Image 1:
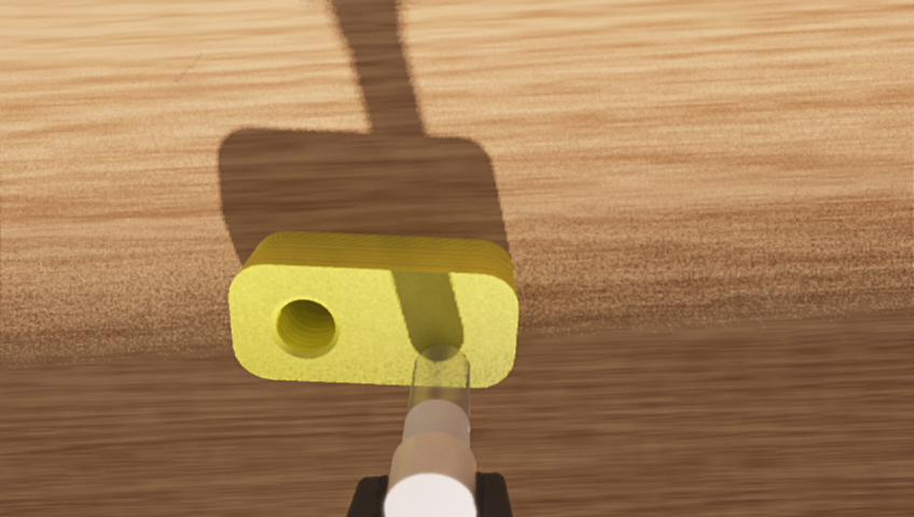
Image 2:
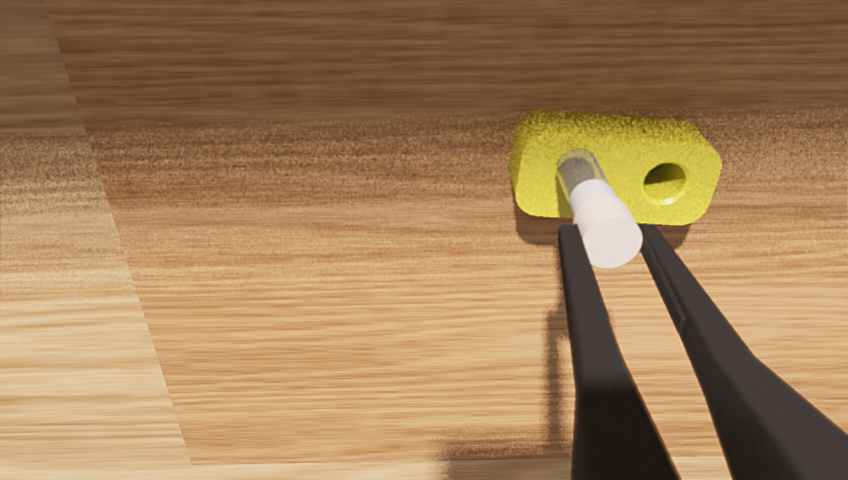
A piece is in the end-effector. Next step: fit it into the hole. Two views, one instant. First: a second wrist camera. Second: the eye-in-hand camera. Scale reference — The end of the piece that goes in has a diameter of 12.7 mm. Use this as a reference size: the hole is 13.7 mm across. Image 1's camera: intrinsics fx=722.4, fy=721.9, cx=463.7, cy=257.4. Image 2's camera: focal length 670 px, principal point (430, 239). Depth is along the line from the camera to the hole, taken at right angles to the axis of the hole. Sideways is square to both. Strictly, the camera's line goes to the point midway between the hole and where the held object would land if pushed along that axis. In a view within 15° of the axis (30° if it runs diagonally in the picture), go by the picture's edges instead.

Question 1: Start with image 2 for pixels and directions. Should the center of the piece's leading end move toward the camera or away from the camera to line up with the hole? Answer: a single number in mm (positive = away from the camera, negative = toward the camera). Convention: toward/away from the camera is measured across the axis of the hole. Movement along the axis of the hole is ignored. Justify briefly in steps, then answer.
Image 2: tip at (575, 165), hole at (665, 183)
Image 1: tip at (442, 366), hole at (304, 328)
Let g be the gap along the axis, d the offset away from image 2's camera, and s the offset to the right in image 2
s ≈ -21.5 mm
In image 2 it looks -18.9 mm out along the axis: 0.56 g + 0.83 d + 0.07 s = -18.9
In image 1 it looks -3.6 mm out along the axis: 0.51 g - 0.43 d + 0.74 s = -3.6
Solving: g = 4.1 mm, d = -23.7 mm
Answer: 23.7
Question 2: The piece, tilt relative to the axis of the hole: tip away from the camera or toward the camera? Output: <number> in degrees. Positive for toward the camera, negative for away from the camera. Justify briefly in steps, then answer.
If it were straight, the piece would be seen about 29° from end-on
It's seen about 29° from end-on
Its tail end leans 29 - 29 = 0°
Answer: 0
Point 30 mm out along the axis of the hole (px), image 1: (271, 404)
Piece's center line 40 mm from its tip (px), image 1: (431, 490)
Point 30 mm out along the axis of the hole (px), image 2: (697, 233)
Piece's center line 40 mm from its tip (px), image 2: (607, 233)
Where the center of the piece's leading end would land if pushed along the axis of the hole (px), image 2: (573, 159)
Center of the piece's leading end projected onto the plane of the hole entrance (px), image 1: (442, 357)
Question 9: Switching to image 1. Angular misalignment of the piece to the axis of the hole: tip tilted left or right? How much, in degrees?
0°
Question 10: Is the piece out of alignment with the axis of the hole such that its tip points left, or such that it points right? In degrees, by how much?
0°
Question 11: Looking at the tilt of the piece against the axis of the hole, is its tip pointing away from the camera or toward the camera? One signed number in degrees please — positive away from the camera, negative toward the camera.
-1
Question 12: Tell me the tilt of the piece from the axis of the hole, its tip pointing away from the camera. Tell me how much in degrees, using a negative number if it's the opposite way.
-1
